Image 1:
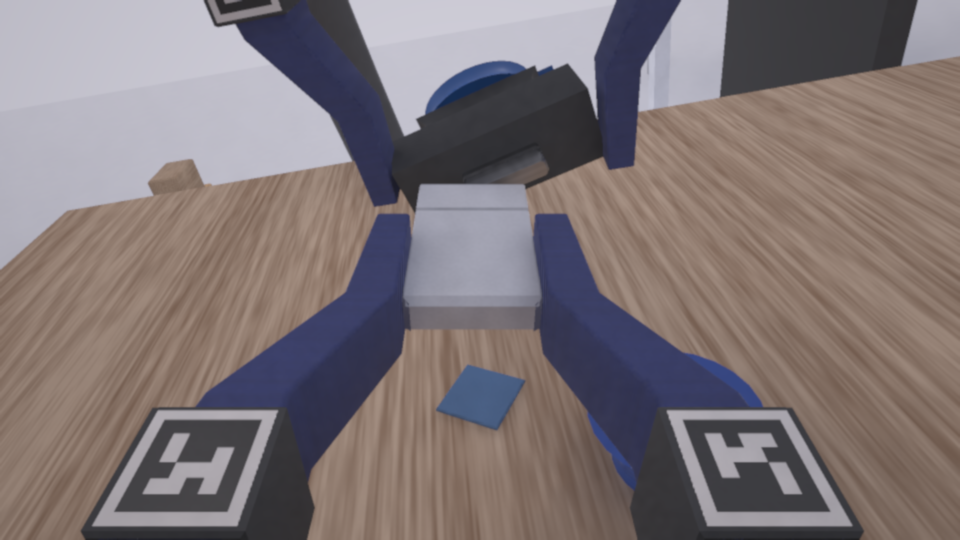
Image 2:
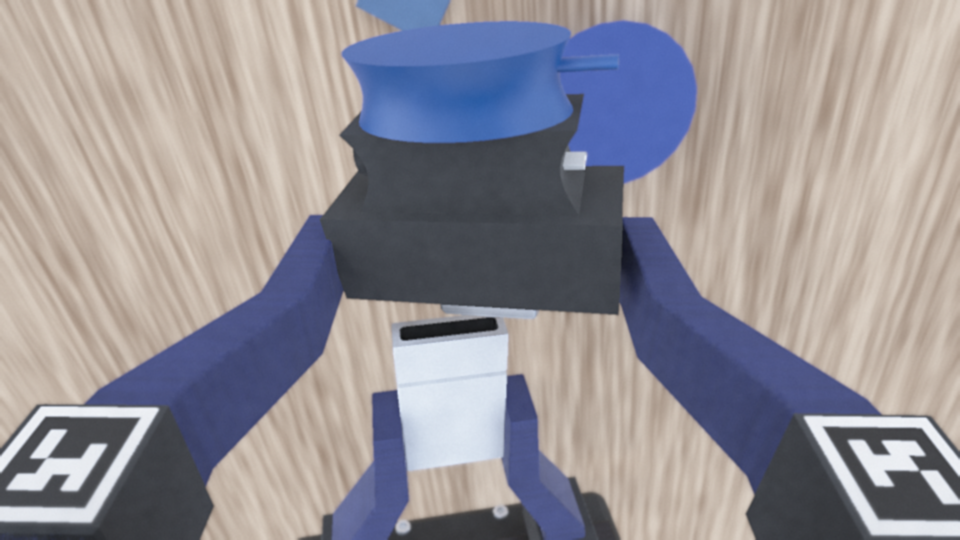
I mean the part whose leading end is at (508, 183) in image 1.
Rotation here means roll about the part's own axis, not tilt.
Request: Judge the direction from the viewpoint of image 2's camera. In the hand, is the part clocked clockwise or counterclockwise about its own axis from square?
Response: Clockwise
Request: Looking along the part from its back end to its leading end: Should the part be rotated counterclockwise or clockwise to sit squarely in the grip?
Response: Counterclockwise
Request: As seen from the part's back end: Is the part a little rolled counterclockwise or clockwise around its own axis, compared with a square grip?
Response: Clockwise
